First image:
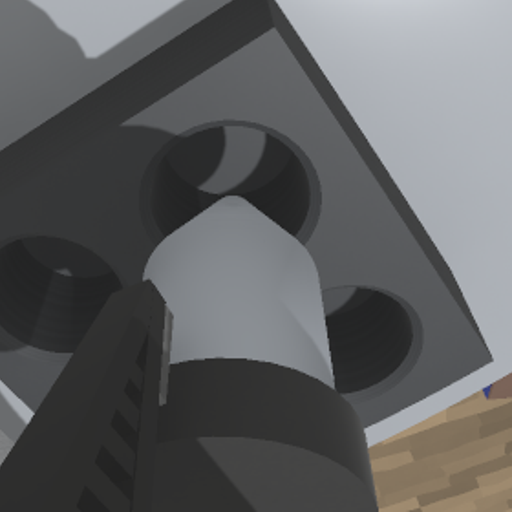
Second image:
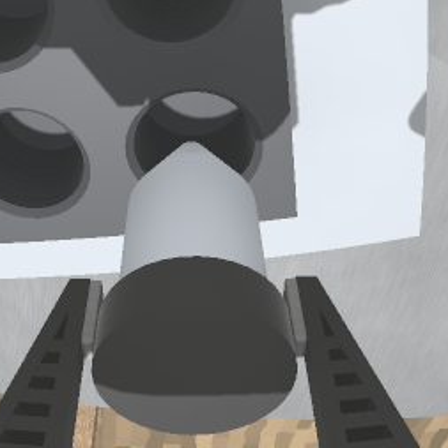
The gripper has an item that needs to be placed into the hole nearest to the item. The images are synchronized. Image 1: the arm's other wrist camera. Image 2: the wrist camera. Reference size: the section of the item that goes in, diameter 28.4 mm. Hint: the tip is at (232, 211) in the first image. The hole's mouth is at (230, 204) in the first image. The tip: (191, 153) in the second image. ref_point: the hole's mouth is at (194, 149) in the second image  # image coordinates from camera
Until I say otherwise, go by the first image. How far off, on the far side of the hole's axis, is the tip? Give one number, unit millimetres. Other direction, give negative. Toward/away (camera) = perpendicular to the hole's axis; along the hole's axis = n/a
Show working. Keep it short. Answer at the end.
The first image: tip at (232, 211), hole at (230, 204)
The second image: tip at (191, 153), hole at (194, 149)
Let g be the gap along the axis, d the offset away from the first image's camera, and s the offset to the right in the first image
s ≈ 0.4 mm
In the first image it looks 1.5 mm out along the axis: 0.49 g + 0.87 d = 1.5
In the second image it looks 1.1 mm out along the axis: 0.53 g - 0.36 d + 0.76 s = 1.1
Solving: g = 1.9 mm, d = 0.6 mm
Answer: 0.6
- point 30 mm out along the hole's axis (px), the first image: (232, 295)
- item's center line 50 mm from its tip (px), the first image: (228, 395)
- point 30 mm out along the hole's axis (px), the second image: (195, 222)
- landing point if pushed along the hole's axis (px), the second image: (191, 149)
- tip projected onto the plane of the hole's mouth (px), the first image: (232, 206)
